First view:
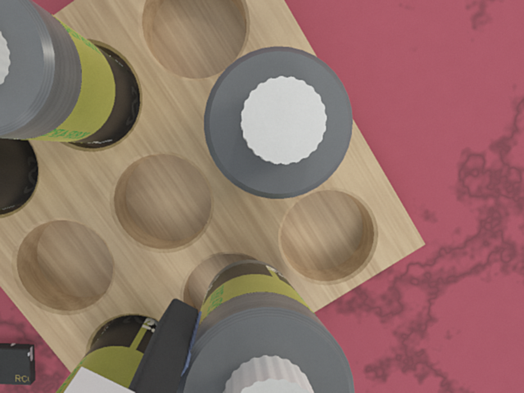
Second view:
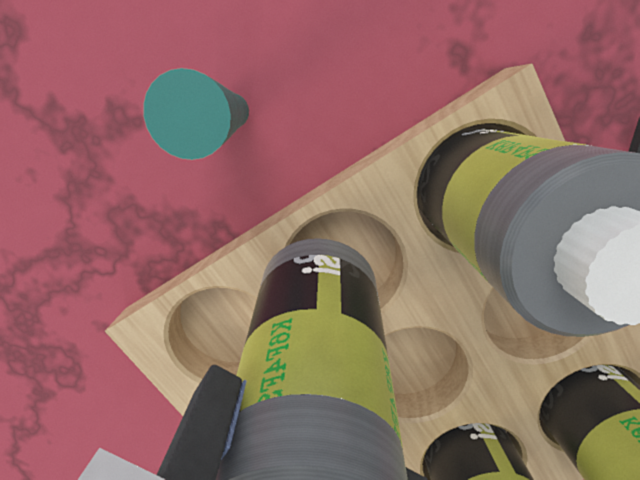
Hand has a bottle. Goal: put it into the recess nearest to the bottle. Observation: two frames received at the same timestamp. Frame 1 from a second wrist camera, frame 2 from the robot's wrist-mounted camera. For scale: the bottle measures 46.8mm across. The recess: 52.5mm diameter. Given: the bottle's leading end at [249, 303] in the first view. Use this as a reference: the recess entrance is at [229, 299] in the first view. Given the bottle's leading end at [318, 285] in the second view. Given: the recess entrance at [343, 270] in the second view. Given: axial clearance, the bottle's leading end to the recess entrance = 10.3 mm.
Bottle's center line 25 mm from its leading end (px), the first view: [251, 317]
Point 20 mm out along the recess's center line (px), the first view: [227, 316]
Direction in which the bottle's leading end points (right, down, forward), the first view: [-0.06, 0.03, 1.00]
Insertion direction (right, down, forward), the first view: [-0.03, -0.15, 0.99]
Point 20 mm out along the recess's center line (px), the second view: [347, 290]
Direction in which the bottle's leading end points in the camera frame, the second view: [0.05, -0.50, 0.86]
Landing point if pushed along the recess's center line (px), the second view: [318, 275]
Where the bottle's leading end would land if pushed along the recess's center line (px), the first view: [248, 294]
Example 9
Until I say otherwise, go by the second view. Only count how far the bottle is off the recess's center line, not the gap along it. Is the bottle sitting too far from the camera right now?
Yes
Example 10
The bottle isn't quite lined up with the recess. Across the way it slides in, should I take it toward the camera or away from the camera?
toward
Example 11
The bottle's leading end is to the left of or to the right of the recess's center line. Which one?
Left
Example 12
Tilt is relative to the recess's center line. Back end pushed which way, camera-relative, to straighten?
Toward the camera.
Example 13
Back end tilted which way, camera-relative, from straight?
Away from the camera.
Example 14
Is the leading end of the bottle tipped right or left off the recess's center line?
Right
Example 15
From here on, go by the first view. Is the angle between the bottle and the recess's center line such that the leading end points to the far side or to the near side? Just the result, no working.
Far side
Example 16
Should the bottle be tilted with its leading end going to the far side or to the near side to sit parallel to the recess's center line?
Near side
